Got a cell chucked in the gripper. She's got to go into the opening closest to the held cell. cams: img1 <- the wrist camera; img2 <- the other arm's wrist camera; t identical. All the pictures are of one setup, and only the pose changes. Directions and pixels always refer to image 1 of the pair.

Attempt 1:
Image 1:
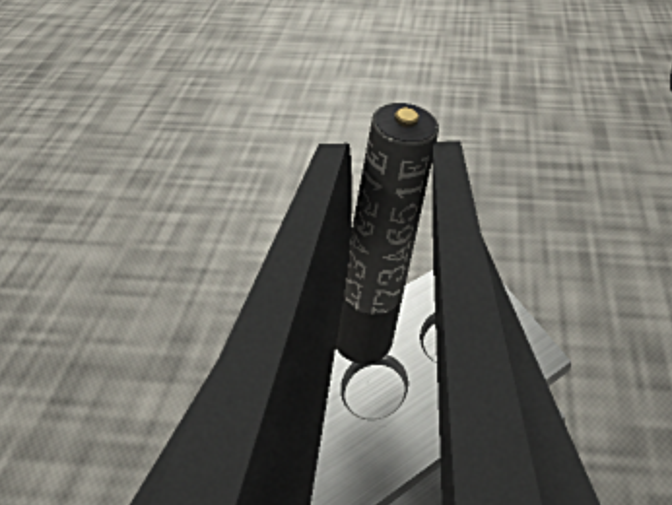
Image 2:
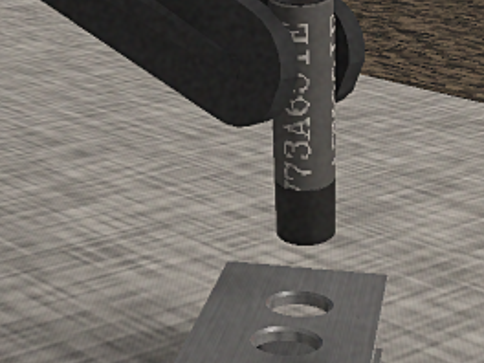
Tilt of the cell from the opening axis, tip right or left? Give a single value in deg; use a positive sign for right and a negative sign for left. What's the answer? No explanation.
-11
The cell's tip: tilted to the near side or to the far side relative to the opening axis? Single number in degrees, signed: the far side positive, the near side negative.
-3

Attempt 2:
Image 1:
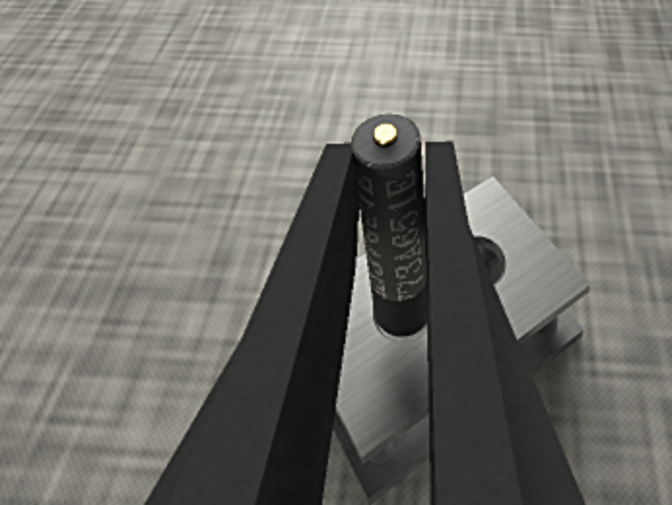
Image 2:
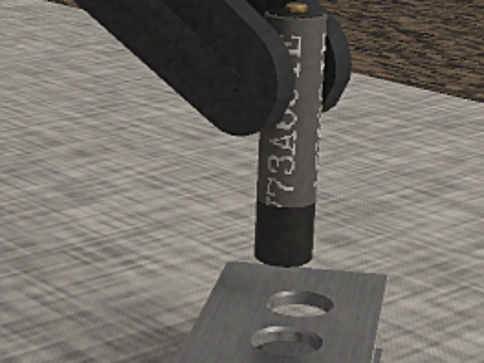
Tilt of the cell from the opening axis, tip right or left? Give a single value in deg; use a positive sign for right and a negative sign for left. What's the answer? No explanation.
1

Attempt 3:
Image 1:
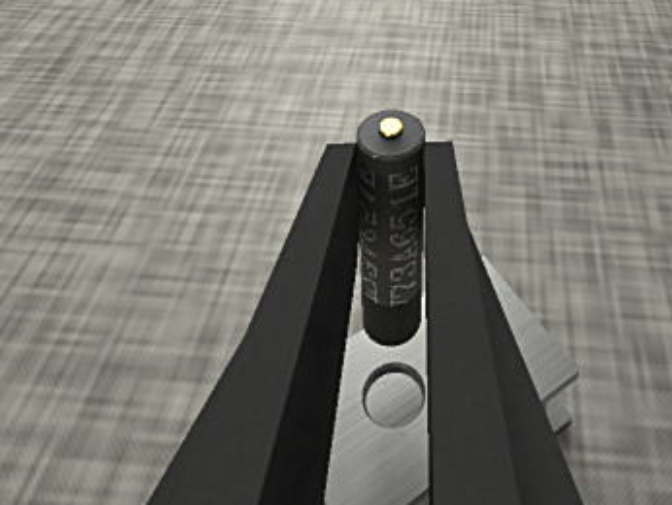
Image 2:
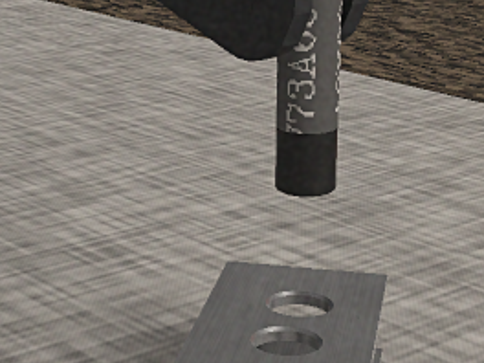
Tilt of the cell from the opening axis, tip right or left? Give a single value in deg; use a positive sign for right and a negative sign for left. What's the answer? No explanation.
-1
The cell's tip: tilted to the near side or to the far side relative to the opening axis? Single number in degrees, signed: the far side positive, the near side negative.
1
